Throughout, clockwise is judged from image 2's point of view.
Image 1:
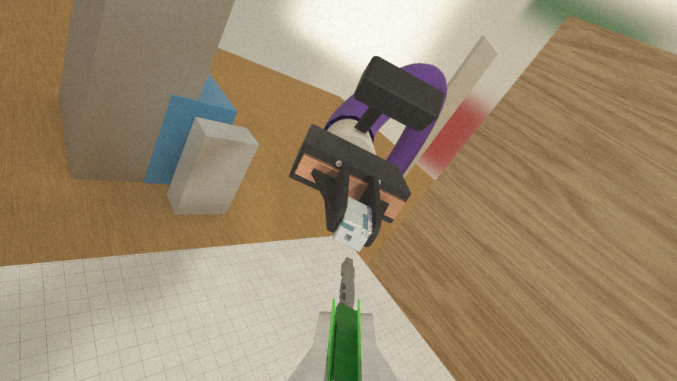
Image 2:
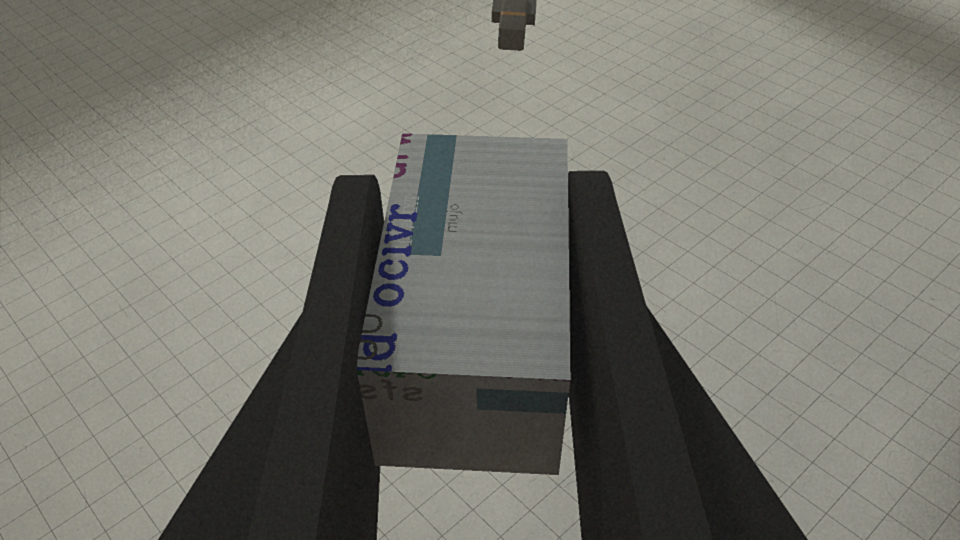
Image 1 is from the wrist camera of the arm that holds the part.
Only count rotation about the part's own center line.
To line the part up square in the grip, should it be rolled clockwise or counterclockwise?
Clockwise
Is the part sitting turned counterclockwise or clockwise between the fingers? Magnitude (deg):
25.7 degrees counterclockwise
